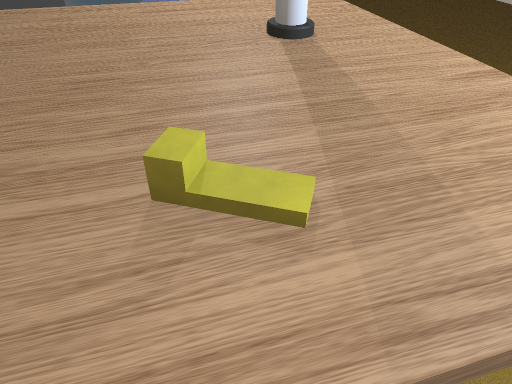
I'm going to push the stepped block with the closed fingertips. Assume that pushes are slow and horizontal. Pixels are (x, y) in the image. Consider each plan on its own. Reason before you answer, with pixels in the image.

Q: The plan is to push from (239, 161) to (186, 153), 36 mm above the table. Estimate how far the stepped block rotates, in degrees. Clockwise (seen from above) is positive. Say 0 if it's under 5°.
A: Center of mass: (216, 178)
Looking along the push, its line passes 1 mm left of the center of mass.
That leaves almost no lever to turn it.
Answer: 0

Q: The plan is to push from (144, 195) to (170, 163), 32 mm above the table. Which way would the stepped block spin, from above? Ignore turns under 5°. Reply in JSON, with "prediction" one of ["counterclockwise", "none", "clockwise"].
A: Center of mass: (216, 178)
Looking along the push, its line passes 34 mm left of the center of mass.
Pushing on the left turns it clockwise.
Answer: {"prediction": "clockwise"}

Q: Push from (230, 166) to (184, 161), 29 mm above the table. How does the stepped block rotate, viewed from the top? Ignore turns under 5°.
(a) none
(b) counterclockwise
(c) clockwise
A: Center of mass: (216, 178)
The line of the push goes through the center of mass.
That leaves almost no lever to turn it.
Answer: a
